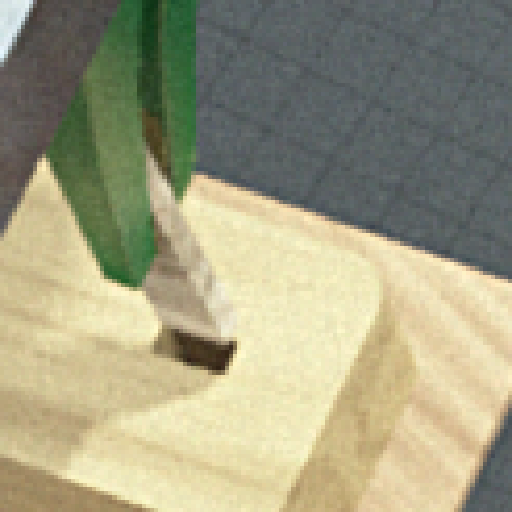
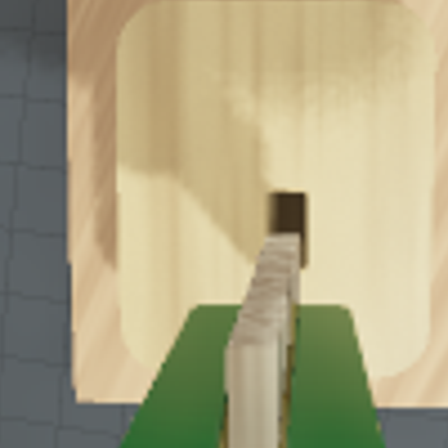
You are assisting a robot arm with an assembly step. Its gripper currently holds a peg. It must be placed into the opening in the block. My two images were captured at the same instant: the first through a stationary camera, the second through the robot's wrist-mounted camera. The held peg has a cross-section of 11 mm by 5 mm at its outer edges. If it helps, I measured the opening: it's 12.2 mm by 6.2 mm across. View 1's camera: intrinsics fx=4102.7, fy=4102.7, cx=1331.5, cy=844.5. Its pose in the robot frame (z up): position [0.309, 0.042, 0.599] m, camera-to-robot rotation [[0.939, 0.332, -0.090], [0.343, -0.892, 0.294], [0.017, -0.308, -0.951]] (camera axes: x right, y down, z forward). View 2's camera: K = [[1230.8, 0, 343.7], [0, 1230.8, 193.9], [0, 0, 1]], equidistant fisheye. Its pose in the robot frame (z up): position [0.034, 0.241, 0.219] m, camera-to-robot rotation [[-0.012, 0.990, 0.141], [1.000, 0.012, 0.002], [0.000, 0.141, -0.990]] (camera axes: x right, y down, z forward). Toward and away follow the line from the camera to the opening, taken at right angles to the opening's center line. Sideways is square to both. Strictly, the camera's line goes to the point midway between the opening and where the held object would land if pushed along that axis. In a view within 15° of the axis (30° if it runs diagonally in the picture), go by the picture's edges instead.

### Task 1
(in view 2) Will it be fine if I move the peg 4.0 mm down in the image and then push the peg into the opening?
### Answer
No. That move goes the wrong way. Shift the peg 4.0 mm up in the image. Then push it straight in.
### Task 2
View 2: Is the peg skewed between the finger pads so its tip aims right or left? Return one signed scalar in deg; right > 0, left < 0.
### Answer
0
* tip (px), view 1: (200, 320)
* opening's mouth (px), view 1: (194, 345)
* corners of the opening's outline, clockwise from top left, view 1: (165, 314), (239, 340), (222, 375), (148, 349)
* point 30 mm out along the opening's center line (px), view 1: (142, 256)
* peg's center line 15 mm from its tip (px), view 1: (174, 275)
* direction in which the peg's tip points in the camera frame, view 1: [-0.02, 0.31, 0.95]
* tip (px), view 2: (283, 271)
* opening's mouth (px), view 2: (286, 231)
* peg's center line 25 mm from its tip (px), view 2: (274, 311)
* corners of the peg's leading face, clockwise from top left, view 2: (266, 234), (300, 234), (300, 308), (267, 308)
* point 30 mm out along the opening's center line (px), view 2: (275, 270)
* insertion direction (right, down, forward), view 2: [0.00, -0.14, 0.99]
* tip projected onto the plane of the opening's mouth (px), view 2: (287, 256)
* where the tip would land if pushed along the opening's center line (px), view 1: (218, 352)
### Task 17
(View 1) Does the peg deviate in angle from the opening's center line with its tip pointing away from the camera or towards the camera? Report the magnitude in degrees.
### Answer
0 degrees
